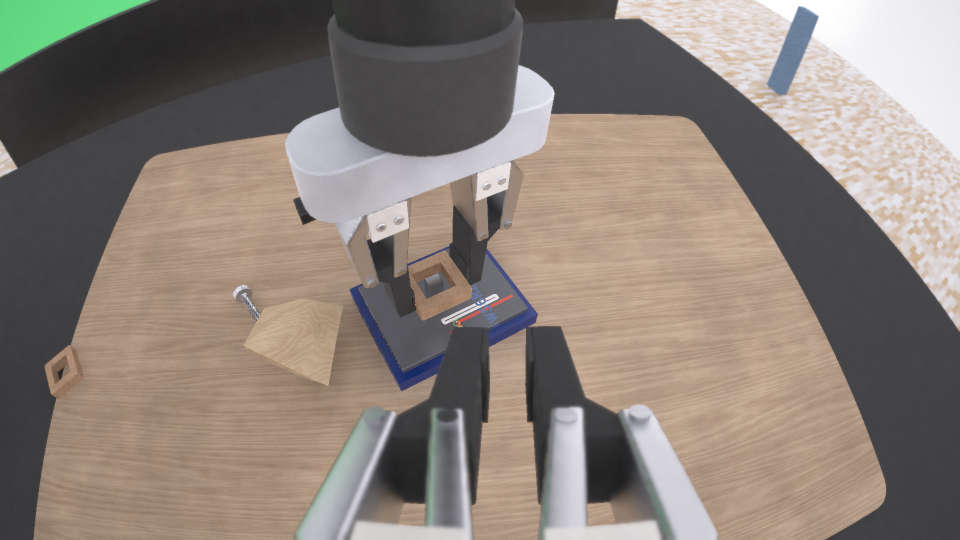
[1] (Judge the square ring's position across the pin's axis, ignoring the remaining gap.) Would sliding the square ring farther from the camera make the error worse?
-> No
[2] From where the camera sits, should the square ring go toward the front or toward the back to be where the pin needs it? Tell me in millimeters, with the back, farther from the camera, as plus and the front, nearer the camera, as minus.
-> +12.7 mm
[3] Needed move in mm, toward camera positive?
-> -12.7 mm
